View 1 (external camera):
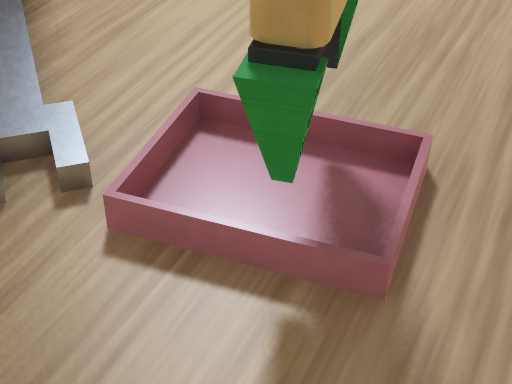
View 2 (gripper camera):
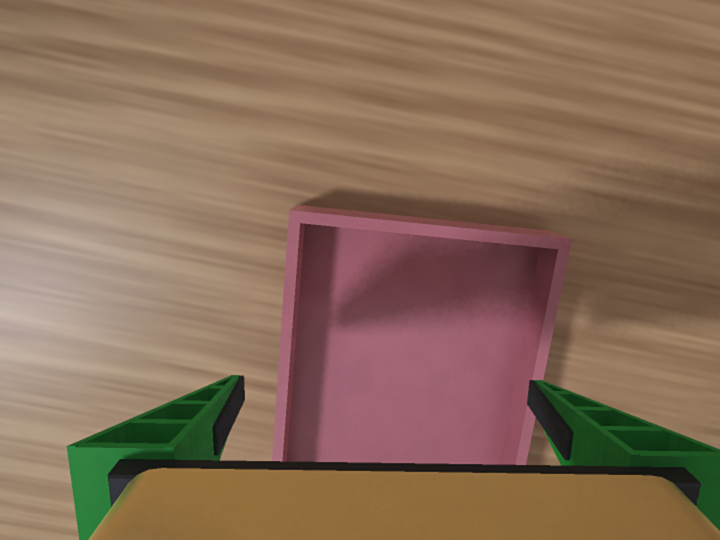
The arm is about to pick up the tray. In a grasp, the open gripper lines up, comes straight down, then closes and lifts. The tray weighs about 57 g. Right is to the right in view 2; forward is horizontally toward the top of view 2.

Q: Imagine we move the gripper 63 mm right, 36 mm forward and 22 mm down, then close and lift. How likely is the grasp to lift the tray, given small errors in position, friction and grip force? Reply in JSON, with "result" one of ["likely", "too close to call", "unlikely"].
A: {"result": "too close to call"}
